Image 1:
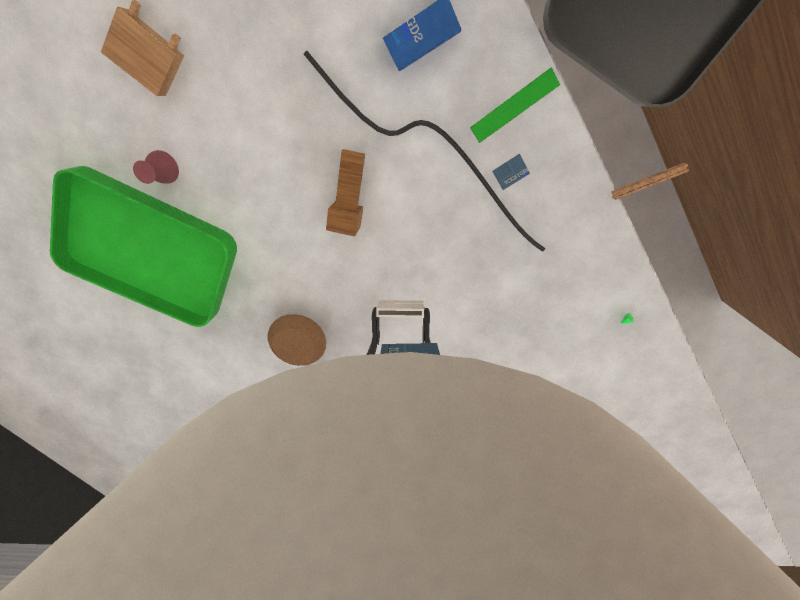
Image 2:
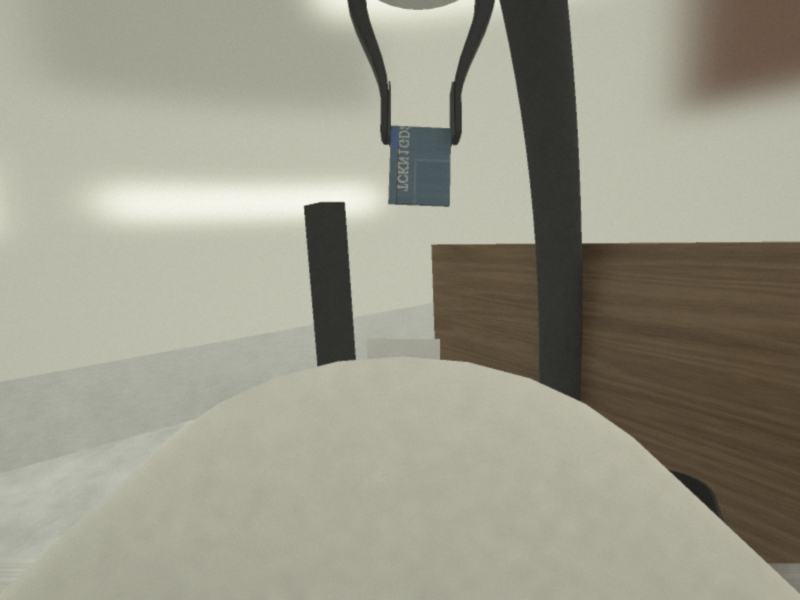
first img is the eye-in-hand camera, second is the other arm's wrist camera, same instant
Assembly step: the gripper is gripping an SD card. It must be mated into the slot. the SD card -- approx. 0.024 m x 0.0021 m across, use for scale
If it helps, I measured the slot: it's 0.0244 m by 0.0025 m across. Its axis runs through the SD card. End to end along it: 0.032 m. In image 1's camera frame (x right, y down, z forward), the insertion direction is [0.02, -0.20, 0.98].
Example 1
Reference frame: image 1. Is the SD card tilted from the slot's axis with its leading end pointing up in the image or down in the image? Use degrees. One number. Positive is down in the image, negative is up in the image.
0
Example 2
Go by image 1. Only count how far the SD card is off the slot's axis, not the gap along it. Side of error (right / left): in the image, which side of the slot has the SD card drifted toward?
Right
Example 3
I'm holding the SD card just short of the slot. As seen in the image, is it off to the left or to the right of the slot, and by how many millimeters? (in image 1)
To the right, 5.7 mm
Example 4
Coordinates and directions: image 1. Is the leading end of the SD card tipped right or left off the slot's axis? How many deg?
left, 1°
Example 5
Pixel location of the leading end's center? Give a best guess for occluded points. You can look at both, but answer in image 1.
(409, 345)
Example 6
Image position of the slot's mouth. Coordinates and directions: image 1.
(400, 312)
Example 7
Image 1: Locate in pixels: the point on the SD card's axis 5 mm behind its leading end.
(409, 349)
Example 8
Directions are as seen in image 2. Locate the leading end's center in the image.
(418, 204)
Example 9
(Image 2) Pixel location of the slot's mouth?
(403, 338)
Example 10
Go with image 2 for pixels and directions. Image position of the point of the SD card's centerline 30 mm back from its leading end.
(420, 132)
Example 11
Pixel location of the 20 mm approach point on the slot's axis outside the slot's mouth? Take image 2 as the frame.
(403, 286)
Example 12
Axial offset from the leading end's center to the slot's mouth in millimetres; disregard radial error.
52.0 mm
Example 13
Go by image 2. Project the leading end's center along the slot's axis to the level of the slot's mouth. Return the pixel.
(418, 338)
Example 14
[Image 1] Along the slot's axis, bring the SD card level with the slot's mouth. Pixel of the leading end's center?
(410, 316)
